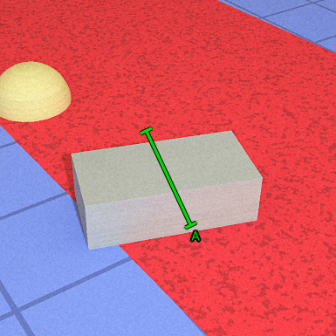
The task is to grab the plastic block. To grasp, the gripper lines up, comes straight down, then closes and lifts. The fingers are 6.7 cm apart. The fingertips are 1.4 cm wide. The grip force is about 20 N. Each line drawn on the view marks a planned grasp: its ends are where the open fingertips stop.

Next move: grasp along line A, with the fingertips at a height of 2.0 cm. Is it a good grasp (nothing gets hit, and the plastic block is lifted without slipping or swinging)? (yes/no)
yes
